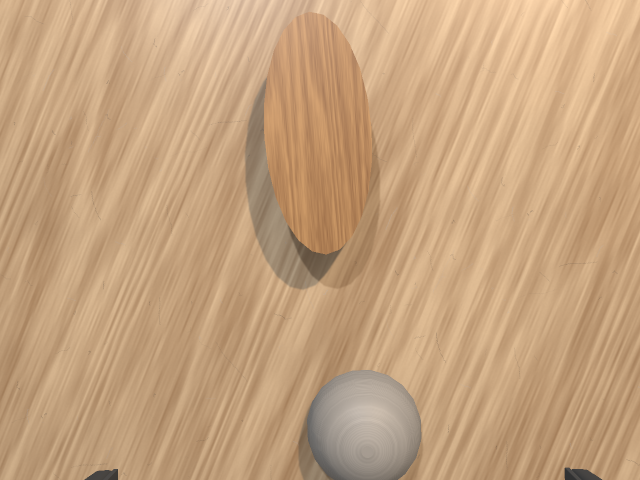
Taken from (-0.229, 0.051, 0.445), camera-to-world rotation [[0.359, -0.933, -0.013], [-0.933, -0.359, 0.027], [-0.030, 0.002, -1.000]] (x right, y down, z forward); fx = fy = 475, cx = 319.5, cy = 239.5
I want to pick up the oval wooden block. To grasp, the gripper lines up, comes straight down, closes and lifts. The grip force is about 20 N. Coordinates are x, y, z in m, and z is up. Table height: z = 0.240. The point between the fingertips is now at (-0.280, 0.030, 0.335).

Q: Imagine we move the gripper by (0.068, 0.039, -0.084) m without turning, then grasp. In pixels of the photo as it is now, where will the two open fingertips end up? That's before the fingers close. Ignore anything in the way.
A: (182, 185) and (433, 180)

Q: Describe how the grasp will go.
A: It's held firmly, and lifts cleanly.

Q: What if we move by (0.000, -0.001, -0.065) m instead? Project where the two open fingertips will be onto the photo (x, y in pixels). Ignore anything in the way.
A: (200, 390) and (480, 388)

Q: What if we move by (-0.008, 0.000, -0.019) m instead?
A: (139, 470) and (518, 469)

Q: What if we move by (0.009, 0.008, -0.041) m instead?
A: (164, 378) and (488, 375)
